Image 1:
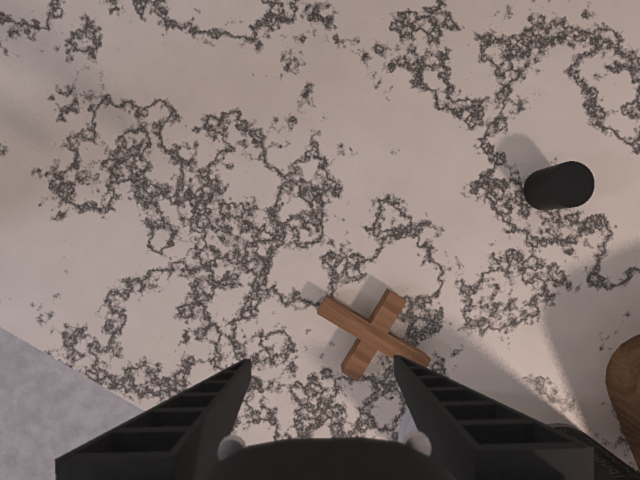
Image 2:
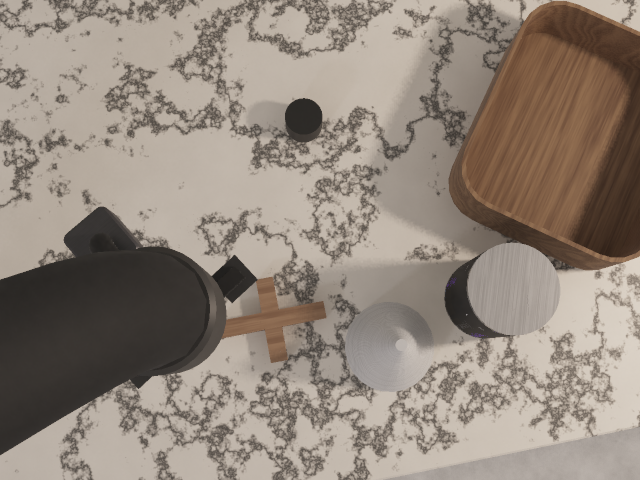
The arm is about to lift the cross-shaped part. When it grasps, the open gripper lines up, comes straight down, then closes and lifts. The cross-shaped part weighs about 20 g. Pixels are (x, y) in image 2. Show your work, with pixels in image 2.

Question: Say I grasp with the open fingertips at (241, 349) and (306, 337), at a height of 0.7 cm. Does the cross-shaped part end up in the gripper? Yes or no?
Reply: Way in: clear.
The fingers overlap it by 0.7 cm from their tips.
Width at the pads: 1.5 cm
Once gripped, the pads press on it head-on.
Weight: about 20 g
Center of mass: (272, 319), 2.1 cm horizontally from the middle of where it's gripped
The pads can hold that.
Answer: Yes
